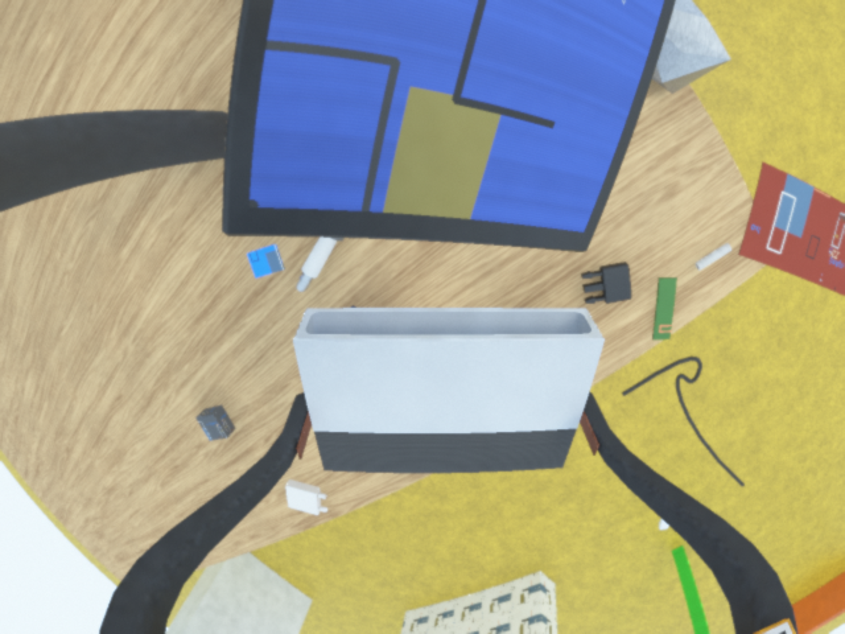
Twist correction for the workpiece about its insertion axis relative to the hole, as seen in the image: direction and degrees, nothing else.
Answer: clockwise 21°
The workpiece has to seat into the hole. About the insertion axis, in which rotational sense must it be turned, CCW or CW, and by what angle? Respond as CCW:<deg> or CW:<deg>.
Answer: CW:21
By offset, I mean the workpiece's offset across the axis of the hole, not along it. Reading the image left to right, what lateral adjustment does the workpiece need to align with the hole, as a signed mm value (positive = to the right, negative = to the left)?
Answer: +4.5 mm
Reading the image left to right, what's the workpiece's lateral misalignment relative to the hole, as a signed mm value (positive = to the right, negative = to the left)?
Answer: -4.5 mm
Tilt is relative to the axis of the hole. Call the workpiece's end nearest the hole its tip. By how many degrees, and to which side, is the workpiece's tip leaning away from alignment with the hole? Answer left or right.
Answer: 13 degrees, left
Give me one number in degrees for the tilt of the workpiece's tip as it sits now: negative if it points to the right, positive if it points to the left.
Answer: +13°
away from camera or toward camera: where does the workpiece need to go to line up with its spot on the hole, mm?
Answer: away from camera, 19.5 mm
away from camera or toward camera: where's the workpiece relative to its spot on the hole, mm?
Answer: toward camera, 19.5 mm
